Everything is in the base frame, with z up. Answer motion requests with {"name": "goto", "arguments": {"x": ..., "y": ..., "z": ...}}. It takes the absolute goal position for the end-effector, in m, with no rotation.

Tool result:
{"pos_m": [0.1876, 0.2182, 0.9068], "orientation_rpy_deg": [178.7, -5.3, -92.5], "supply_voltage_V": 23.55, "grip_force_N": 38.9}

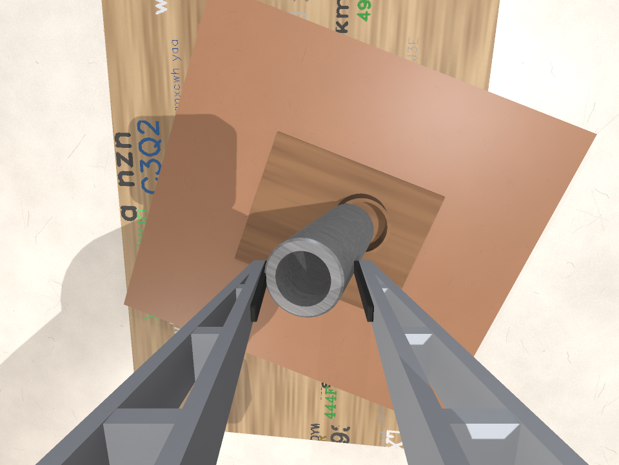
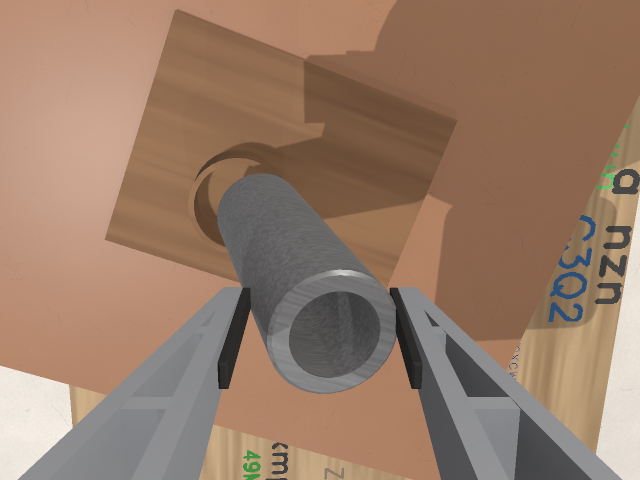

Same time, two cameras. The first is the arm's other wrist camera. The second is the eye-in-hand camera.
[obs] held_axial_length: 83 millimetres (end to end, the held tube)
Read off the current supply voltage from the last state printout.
23.55 V
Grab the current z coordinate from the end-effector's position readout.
0.9068 m
